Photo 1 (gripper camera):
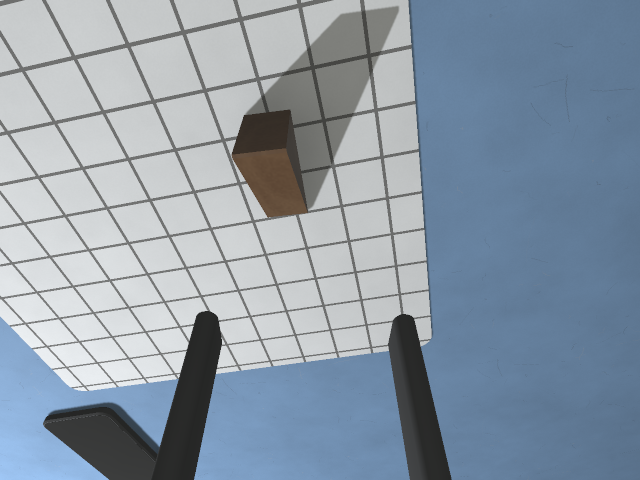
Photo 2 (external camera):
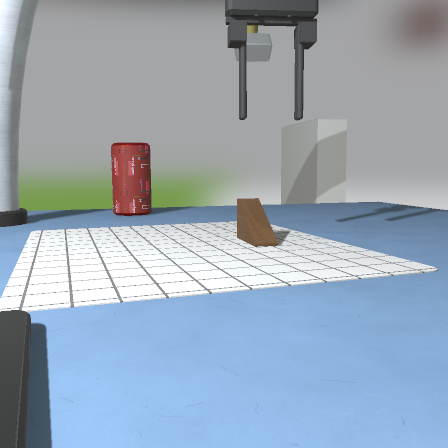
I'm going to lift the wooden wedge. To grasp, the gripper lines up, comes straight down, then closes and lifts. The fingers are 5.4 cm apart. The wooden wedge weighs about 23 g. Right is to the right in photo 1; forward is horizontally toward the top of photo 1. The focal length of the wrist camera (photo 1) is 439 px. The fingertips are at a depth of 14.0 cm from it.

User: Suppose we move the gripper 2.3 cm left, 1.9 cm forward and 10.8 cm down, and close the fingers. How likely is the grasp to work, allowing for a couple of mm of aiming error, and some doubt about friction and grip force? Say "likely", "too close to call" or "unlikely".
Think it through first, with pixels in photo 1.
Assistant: Open fingertips: [205, 128] and [317, 131]
Their height above the table: 2.2 cm
Way in: clear.
The fingers overlap it by 2.3 cm from their tips.
Width at the pads: 2.5 cm
Once gripped, the pads press on it about 5° from head-on.
Weight: about 23 g
Center of mass: [273, 164], 2.0 cm horizontally from the middle of where it's gripped
The pads can hold that.
Answer: likely
